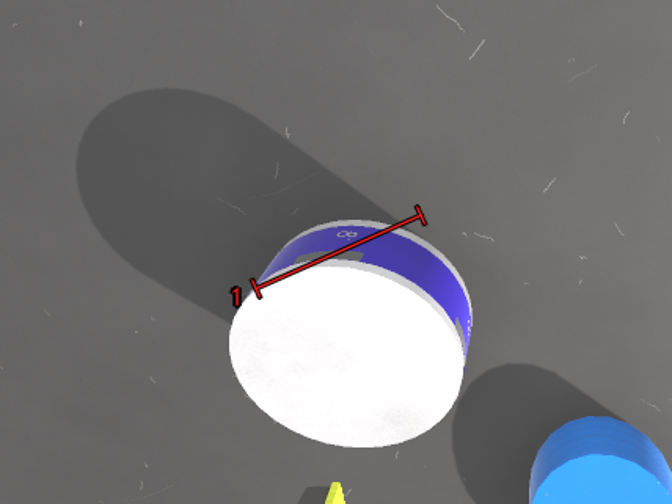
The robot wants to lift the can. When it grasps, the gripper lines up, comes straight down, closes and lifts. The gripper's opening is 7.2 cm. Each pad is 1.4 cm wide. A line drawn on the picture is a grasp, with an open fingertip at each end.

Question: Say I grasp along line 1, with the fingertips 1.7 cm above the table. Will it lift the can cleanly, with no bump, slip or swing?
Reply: No
